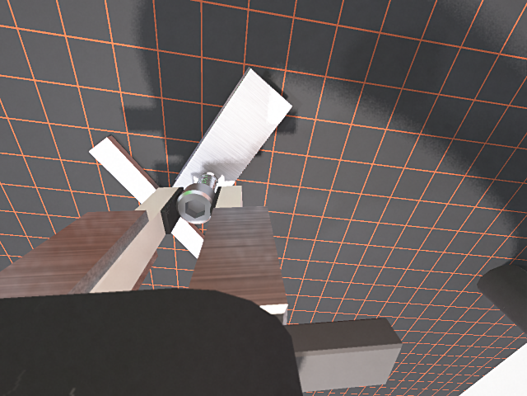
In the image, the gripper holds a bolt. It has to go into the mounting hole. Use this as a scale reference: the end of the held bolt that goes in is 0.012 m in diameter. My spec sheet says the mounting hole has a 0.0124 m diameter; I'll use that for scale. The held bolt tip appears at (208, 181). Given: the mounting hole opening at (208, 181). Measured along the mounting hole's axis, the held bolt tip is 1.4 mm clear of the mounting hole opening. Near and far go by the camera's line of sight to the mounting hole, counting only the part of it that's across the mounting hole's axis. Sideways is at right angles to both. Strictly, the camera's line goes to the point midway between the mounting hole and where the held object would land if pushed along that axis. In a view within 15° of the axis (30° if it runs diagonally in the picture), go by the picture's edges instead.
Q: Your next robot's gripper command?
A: It's lined up and straight, so push it straight in.

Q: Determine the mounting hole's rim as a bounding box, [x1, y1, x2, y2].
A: [199, 172, 218, 190]

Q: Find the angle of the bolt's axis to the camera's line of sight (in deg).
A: 22 degrees

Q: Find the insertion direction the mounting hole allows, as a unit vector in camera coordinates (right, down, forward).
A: [-0.08, -0.40, 0.91]

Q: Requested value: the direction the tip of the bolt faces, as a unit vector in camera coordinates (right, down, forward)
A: [-0.08, -0.41, 0.91]

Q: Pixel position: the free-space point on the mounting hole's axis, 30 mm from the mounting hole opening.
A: (199, 199)

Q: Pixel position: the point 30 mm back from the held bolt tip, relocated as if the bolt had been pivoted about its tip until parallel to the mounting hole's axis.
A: (198, 200)

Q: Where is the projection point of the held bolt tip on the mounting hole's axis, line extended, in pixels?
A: (208, 182)

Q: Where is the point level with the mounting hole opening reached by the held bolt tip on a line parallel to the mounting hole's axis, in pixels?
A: (208, 181)
